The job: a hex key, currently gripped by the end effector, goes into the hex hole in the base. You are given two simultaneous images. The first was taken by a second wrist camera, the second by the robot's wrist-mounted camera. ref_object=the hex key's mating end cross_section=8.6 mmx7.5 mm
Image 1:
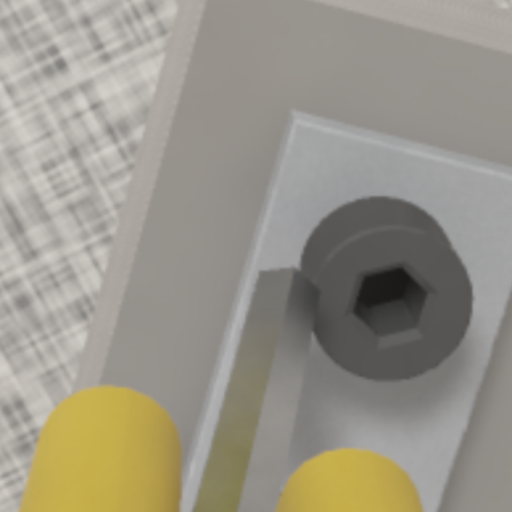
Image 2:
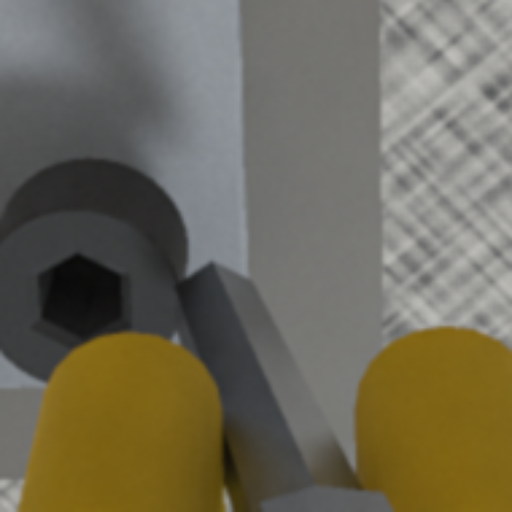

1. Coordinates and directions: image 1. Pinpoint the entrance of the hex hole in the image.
[391, 305]

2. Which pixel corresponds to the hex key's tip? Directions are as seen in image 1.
[285, 293]

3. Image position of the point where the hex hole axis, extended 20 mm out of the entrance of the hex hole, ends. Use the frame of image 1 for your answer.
[422, 378]

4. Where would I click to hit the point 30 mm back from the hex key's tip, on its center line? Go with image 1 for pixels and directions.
[245, 461]

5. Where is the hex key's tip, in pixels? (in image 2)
[213, 304]

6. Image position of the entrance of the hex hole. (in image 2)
[79, 301]

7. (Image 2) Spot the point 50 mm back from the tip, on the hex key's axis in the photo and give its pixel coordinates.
[285, 477]

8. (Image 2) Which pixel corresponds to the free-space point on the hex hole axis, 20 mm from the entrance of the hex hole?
[50, 413]

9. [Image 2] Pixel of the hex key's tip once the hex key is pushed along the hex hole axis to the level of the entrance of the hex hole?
[215, 291]

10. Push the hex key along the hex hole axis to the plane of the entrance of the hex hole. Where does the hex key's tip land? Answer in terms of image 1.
[283, 285]

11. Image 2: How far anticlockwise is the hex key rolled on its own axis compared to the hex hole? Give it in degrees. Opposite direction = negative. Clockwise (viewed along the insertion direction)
0.0

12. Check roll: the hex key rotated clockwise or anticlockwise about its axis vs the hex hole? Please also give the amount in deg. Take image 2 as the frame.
0.0 degrees

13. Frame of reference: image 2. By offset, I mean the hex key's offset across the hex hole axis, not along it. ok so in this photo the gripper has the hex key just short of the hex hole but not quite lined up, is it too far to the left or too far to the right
too far to the right

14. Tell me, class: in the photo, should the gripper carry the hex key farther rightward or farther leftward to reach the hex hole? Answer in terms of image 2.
It should carry it farther leftward.

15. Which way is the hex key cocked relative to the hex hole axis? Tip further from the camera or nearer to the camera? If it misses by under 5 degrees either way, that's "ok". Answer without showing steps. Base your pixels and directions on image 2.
further

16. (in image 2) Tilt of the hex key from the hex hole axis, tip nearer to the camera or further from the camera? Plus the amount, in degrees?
further, 16.4 degrees

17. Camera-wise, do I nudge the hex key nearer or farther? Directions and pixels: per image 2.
farther

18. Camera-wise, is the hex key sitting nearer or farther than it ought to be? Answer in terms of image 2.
nearer

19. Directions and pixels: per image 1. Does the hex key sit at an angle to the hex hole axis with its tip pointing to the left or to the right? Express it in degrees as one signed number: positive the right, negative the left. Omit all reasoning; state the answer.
+15.9

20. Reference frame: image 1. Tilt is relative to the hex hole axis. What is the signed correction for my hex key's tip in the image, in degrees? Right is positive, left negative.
-15.9°
